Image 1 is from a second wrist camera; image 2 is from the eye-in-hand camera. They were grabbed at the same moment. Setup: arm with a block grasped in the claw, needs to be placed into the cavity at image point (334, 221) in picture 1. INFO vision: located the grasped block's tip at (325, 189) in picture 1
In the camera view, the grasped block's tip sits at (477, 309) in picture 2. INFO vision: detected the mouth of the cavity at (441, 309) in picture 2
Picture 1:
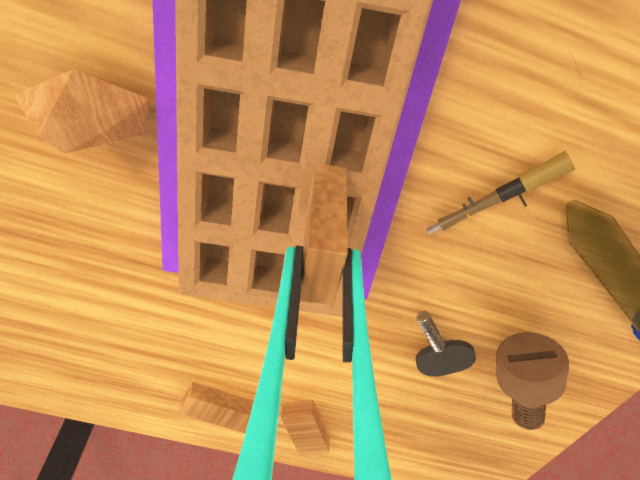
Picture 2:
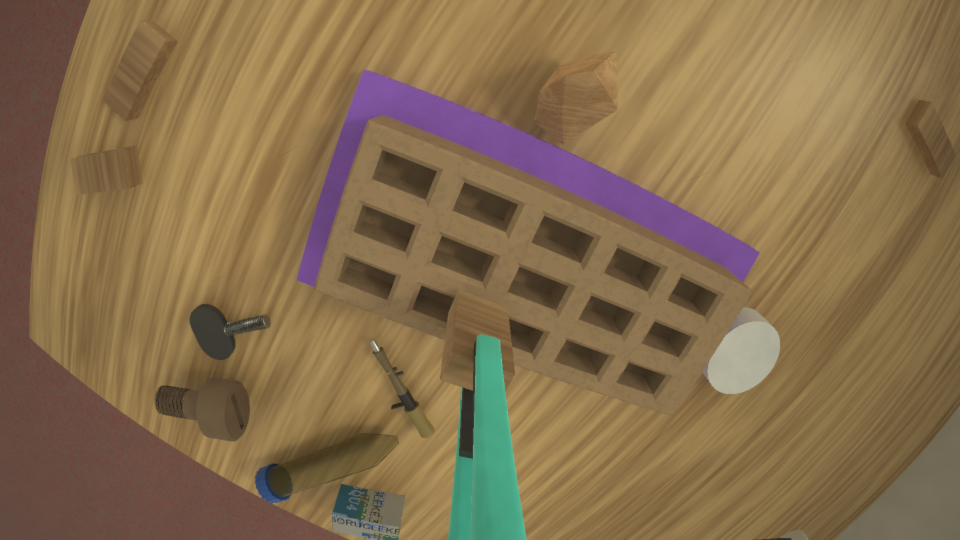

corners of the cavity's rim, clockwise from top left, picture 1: (324, 195), (355, 200), (344, 245), (314, 241)
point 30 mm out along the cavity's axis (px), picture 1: (333, 271)
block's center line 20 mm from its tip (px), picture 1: (324, 220)
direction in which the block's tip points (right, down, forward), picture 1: [0.03, -0.62, 0.78]
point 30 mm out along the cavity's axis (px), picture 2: (435, 346)
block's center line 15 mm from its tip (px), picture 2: (477, 326)
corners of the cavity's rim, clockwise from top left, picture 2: (420, 287), (471, 306), (460, 330), (411, 311)
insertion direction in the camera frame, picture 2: [0.00, -0.38, 0.93]
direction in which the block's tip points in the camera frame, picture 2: [0.00, -0.38, 0.93]
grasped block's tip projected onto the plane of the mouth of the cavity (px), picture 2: (477, 309)
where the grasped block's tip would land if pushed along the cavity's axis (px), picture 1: (325, 189)
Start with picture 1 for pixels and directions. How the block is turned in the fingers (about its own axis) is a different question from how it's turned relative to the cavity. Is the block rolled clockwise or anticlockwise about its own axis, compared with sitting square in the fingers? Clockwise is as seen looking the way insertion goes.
clockwise
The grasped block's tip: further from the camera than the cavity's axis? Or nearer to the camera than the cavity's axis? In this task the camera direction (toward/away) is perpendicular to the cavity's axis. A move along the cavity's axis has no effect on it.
nearer
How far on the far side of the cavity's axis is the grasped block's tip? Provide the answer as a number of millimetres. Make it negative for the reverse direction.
-15.0
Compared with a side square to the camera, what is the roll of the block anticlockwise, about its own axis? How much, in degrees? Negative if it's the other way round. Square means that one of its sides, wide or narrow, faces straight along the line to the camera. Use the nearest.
-7.5
